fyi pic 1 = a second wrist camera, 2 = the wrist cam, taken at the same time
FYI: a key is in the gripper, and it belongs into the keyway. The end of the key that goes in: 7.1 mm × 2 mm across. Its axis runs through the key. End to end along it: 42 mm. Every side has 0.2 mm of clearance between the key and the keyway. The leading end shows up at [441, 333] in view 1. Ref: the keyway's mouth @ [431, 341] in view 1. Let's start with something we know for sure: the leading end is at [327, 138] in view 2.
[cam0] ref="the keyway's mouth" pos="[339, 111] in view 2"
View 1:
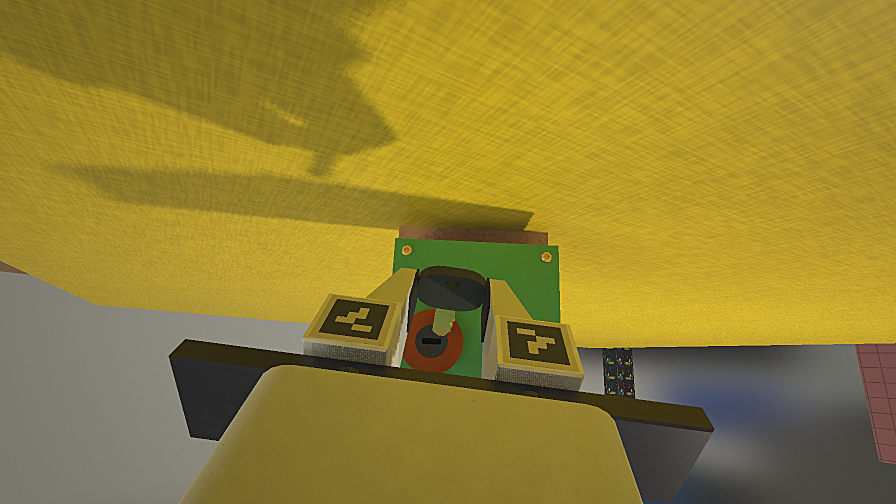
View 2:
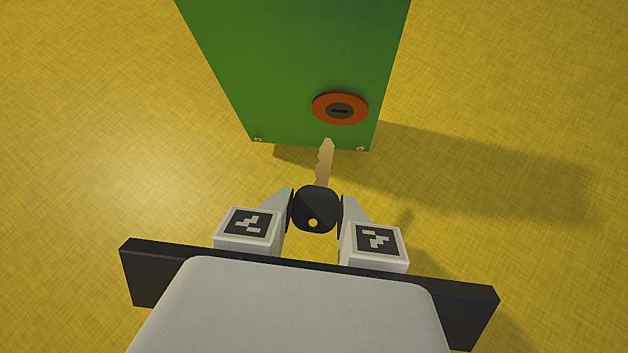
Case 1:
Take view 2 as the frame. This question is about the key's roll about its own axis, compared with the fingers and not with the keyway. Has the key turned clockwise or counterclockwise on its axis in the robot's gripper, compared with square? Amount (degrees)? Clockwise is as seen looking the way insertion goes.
0°
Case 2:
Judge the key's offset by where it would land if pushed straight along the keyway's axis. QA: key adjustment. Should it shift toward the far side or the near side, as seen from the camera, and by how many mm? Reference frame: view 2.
Near side, 2.5 mm
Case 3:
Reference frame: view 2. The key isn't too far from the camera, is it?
Yes, it is.
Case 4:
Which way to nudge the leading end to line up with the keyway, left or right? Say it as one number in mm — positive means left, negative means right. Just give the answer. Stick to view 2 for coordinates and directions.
-3.7
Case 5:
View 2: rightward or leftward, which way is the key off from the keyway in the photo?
leftward
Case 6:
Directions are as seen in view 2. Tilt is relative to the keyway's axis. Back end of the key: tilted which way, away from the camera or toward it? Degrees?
Away from the camera, 20°
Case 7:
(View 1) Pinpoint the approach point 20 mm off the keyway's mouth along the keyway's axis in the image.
[430, 337]
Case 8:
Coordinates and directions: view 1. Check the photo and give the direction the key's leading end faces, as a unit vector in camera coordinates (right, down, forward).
[-0.11, 0.58, 0.81]
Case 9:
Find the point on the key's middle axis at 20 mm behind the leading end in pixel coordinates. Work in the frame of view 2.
[320, 182]
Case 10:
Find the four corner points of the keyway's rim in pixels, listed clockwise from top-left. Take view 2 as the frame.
[331, 108], [348, 110], [347, 113], [331, 111]
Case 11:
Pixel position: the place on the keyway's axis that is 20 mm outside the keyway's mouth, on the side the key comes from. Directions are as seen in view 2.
[335, 151]
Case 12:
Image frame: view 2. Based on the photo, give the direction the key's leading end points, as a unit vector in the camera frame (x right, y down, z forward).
[0.17, -0.98, -0.01]
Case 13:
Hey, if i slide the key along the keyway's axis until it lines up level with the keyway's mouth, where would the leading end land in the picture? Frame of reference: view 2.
[330, 113]
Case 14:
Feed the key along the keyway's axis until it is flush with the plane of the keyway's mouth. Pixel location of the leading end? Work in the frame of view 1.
[441, 335]
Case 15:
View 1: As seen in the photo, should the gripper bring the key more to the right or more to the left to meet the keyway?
It should bring it more to the left.
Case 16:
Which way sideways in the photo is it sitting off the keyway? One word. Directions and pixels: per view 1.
right
